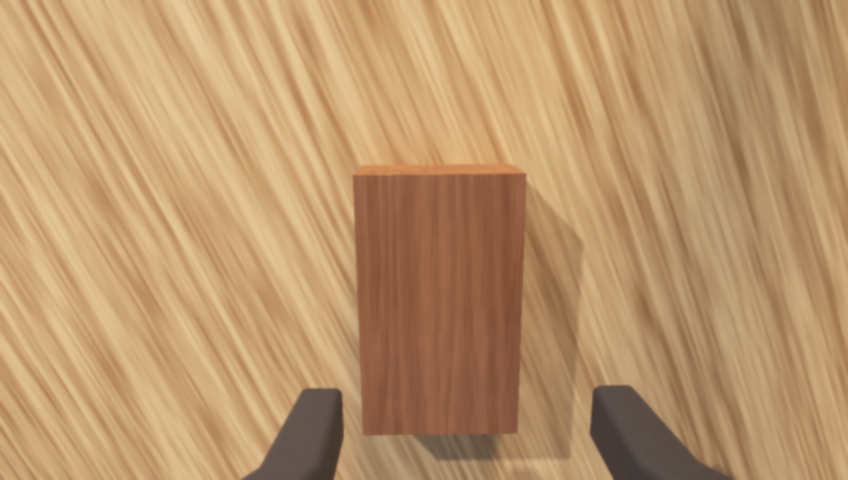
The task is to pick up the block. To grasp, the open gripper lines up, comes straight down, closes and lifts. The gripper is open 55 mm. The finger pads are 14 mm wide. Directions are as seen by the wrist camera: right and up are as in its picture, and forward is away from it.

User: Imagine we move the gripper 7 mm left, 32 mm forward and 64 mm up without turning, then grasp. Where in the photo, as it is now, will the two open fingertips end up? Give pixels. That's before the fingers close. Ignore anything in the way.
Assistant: (334, 150) and (531, 149)

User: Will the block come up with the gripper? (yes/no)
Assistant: no

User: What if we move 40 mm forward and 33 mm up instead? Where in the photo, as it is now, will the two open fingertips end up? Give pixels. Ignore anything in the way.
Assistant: (363, 260) and (550, 258)

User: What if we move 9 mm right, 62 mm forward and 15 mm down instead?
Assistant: (396, 401) and (560, 399)

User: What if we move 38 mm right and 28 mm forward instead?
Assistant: (499, 382) and (700, 380)

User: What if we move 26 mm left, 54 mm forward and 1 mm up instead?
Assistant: (285, 359) and (458, 357)
